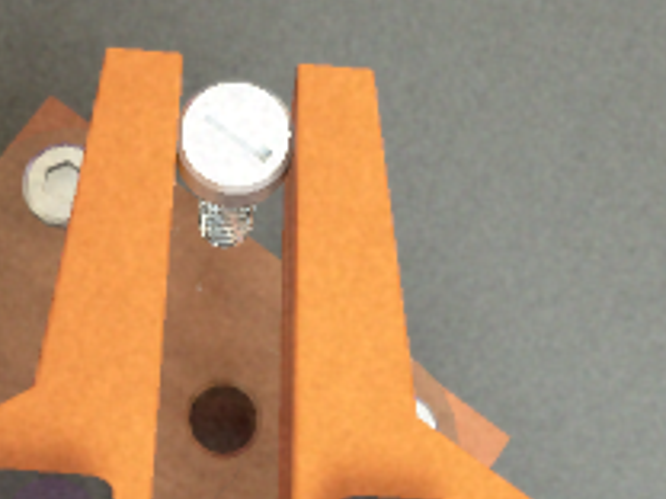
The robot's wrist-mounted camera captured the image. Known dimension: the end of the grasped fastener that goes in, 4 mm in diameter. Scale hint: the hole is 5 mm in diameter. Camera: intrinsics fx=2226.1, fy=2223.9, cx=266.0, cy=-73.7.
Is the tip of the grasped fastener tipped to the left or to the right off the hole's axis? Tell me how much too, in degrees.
1.5 degrees right
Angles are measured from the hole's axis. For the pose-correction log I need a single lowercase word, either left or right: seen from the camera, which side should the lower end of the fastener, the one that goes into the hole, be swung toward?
left
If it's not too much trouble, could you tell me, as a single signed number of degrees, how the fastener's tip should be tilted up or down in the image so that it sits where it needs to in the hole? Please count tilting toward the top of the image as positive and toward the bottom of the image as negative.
+1.9°
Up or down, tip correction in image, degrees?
Up 1.9°
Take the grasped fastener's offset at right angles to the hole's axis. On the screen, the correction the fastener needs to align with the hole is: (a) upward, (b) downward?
(b) downward
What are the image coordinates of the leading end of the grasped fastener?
(225, 222)
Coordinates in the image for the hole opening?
(223, 418)
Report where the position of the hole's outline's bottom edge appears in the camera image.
(223, 452)
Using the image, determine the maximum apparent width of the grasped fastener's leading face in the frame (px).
55
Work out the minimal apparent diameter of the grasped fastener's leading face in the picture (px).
53
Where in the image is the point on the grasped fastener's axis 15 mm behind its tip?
(231, 165)
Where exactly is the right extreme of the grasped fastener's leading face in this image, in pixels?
(252, 222)
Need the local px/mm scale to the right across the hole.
13.5
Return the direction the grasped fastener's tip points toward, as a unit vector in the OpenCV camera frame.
[-0.05, 0.37, 0.93]
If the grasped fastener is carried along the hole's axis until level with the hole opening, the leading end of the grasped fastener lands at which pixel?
(219, 244)
